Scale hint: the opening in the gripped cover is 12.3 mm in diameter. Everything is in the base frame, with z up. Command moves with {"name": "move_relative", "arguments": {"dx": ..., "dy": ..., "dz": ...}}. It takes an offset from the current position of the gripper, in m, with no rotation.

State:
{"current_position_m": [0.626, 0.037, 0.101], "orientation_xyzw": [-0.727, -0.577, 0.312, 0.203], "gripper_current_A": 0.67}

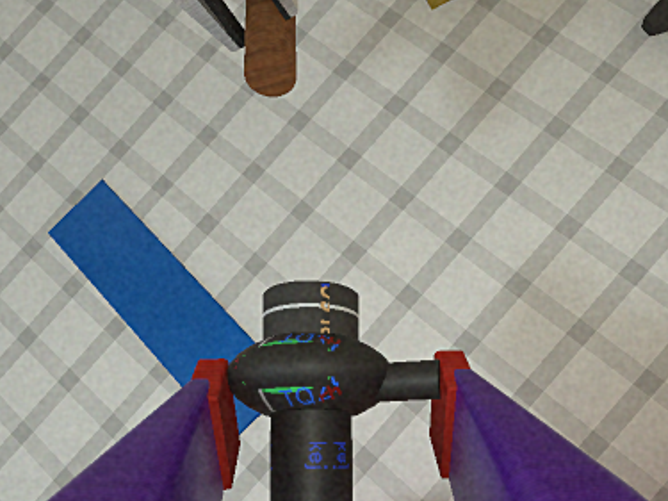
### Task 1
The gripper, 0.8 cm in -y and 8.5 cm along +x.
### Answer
{"name": "move_relative", "arguments": {"dx": 0.085, "dy": -0.008, "dz": 0.000}}
